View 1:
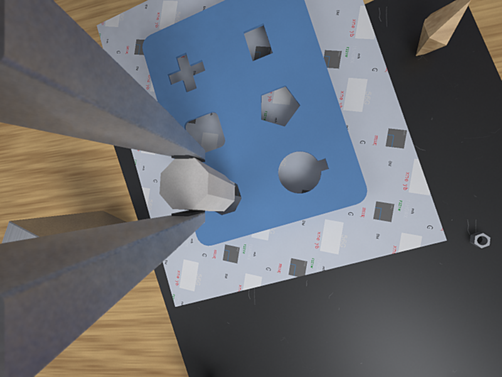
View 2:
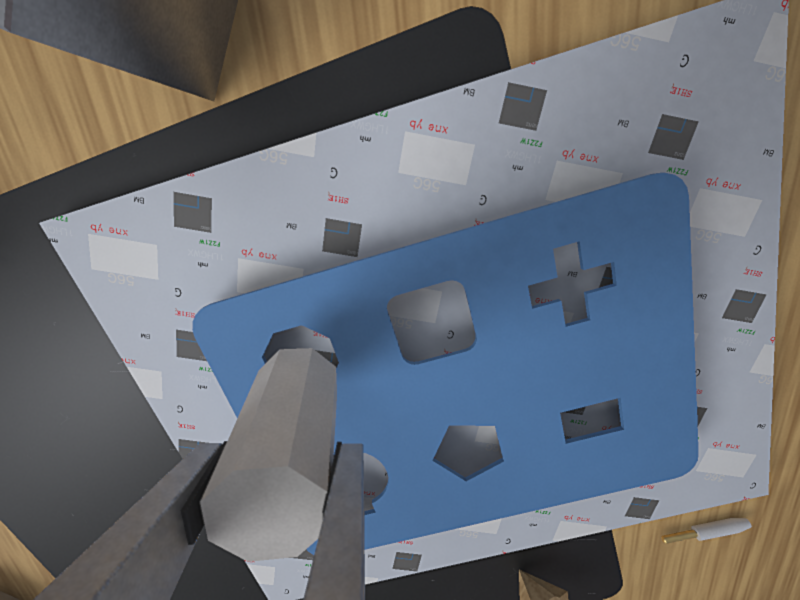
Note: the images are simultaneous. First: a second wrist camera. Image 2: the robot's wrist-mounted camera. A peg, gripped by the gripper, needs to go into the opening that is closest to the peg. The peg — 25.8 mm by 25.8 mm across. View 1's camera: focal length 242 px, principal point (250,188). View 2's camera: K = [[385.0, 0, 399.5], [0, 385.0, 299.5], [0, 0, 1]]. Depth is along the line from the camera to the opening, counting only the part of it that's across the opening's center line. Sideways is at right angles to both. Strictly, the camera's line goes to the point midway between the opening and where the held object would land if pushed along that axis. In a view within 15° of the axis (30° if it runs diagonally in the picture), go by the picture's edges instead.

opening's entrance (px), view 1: (223,196)
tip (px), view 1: (217,193)
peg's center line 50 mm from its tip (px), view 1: (187,184)
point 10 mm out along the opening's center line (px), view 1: (219,196)
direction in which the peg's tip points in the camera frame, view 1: [0.18, 0.11, 0.98]
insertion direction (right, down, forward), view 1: [0.17, 0.00, 0.98]
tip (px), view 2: (298,382)
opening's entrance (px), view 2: (300,360)
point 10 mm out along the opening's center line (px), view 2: (294,374)
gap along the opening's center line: 15.3 mm
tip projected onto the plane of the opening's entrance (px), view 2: (308,360)
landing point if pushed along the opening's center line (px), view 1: (223,192)

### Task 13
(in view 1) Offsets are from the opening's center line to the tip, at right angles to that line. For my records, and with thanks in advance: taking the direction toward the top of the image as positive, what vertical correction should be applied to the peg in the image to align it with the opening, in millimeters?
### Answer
-2.8 mm

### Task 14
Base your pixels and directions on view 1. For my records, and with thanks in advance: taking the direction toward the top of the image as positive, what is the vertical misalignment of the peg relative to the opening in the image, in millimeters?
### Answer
+2.8 mm

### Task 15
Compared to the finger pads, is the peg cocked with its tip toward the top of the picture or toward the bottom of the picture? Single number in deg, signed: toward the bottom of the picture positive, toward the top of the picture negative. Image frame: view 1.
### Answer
6

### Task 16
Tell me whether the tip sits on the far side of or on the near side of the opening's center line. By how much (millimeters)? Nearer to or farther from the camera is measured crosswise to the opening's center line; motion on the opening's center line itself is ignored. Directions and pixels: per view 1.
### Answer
near side, 0.3 mm

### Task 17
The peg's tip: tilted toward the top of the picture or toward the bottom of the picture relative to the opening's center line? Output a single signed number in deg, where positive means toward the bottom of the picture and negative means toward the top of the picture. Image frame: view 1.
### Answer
6

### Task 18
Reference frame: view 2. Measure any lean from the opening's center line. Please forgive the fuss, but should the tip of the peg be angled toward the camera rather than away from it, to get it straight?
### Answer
Yes

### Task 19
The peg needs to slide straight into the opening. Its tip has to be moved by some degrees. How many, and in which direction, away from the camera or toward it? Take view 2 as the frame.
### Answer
3 degrees, toward the camera.
